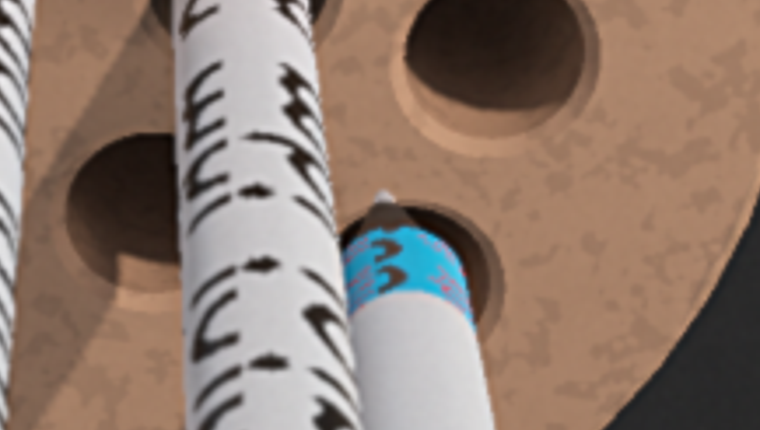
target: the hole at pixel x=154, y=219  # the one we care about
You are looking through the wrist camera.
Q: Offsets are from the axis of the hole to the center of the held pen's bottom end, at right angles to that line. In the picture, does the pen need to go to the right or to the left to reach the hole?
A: It needs to go to the left.
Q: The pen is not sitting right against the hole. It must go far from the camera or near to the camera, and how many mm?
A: Far from the camera, by 0.9 mm.
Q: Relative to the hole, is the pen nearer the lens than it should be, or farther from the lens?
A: Nearer
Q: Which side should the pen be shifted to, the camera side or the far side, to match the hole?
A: The far side, 0.9 mm.
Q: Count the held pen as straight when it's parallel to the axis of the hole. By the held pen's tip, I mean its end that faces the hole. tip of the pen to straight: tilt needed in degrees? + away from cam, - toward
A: -3°
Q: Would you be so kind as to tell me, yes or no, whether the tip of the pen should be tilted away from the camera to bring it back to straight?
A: No
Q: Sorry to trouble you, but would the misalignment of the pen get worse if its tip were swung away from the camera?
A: Yes
